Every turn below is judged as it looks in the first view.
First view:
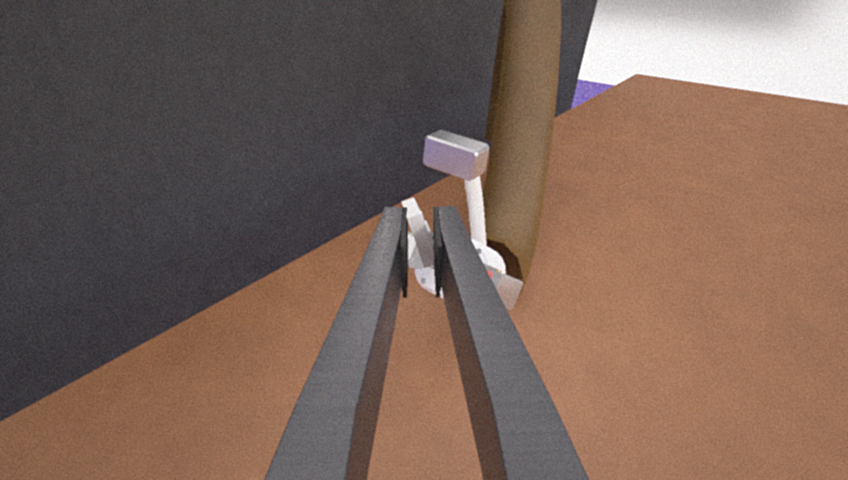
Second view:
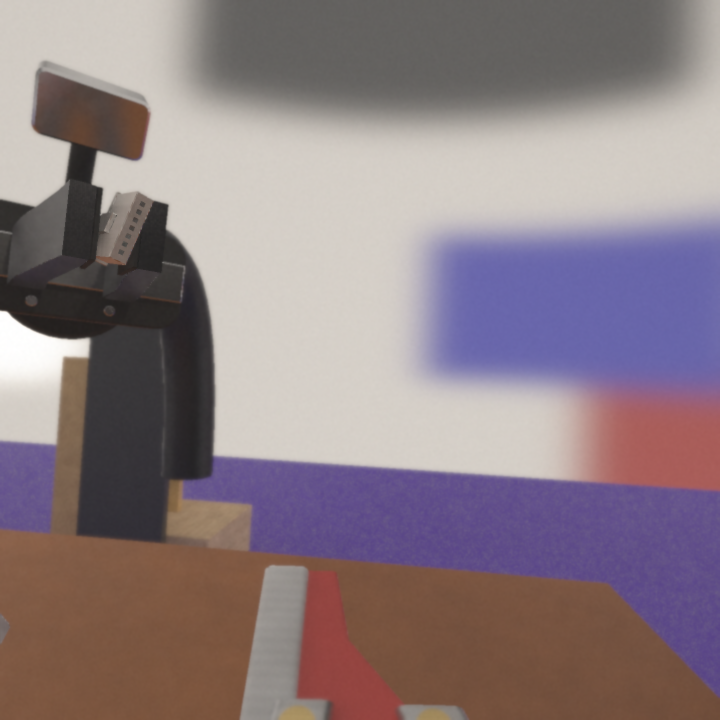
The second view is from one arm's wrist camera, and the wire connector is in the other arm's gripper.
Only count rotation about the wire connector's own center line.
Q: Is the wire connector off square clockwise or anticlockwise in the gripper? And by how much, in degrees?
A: 16° anticlockwise

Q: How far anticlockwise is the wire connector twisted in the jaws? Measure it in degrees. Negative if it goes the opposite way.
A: 16

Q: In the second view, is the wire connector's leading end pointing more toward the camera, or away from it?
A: Toward
